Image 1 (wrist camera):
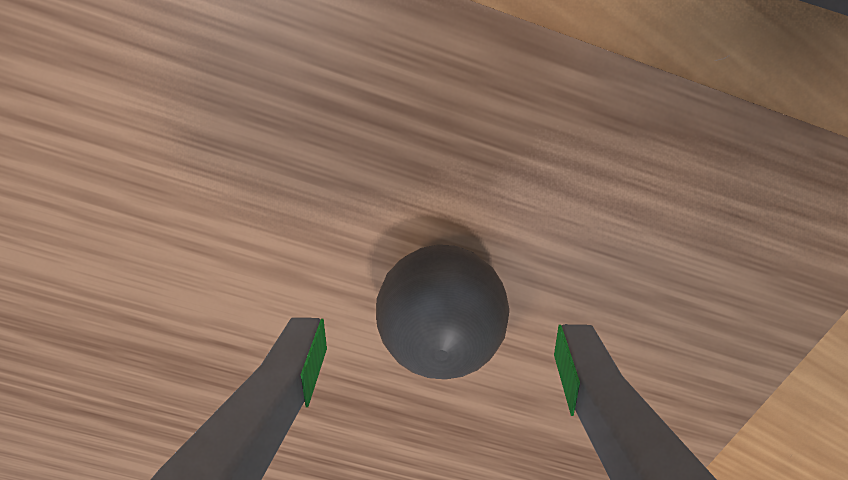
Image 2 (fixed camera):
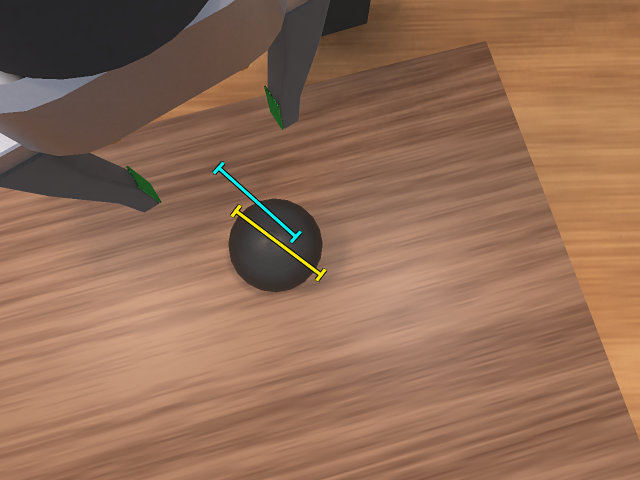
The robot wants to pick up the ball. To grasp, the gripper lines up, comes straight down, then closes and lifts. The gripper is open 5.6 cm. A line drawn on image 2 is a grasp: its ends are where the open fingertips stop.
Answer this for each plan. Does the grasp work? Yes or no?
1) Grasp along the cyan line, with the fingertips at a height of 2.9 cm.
No
